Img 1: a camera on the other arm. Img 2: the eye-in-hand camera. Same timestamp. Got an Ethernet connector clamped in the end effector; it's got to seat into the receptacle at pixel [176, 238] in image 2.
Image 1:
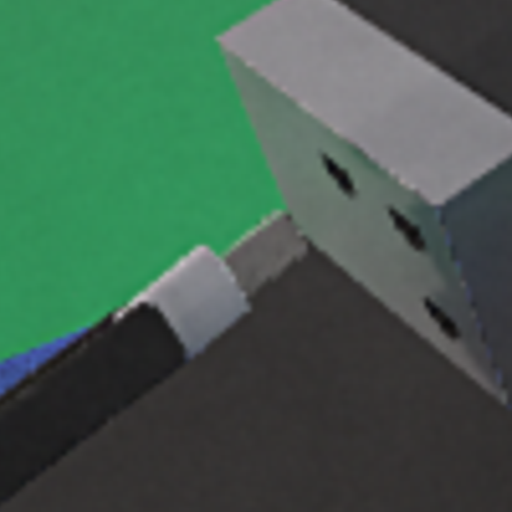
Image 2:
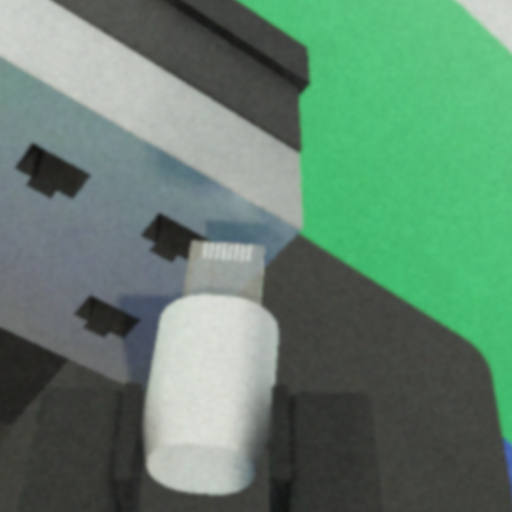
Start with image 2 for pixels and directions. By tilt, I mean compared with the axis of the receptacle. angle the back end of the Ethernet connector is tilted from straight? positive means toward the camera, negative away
-4.1°

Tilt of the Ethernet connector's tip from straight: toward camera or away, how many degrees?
Toward, 4.1°

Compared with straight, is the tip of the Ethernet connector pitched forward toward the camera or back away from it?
The tip is pitched forward toward the camera.

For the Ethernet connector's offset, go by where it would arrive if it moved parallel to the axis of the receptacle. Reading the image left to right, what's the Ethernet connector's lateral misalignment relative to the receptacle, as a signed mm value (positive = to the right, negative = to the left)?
+9.2 mm

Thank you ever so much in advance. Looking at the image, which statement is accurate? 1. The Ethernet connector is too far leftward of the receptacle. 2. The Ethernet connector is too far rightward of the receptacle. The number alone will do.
2

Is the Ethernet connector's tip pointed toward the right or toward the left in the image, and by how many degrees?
Toward the right, 3.7°

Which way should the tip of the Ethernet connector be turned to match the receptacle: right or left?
Left

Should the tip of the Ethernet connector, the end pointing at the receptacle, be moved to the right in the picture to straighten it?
No

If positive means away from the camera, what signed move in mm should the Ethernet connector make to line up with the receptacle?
+15.0 mm

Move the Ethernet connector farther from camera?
Yes

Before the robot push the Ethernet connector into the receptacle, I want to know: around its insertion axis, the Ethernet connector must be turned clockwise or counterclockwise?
Clockwise

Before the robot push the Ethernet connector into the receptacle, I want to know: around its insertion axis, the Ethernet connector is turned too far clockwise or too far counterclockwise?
Too far counterclockwise
